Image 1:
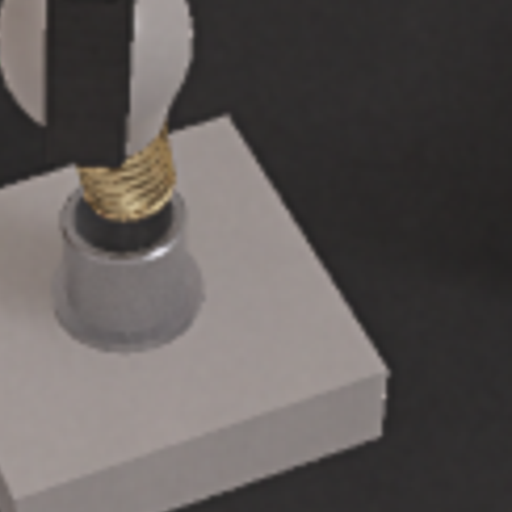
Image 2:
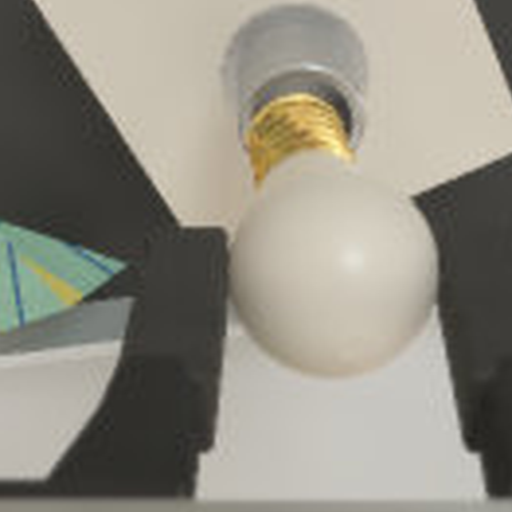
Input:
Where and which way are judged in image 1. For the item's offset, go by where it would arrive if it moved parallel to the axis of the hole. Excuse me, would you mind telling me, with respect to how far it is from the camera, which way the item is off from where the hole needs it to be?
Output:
Too far from the camera
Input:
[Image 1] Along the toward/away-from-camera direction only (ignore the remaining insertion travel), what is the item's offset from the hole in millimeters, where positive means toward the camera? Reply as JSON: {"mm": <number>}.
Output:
{"mm": -1.2}
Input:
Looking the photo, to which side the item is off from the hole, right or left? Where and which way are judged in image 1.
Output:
Right
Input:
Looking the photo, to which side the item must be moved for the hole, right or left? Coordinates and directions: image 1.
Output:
Left
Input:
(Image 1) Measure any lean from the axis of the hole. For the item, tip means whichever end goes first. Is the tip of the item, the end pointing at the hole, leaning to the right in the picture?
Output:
Yes
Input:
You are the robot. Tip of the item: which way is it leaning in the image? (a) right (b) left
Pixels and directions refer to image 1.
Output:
a
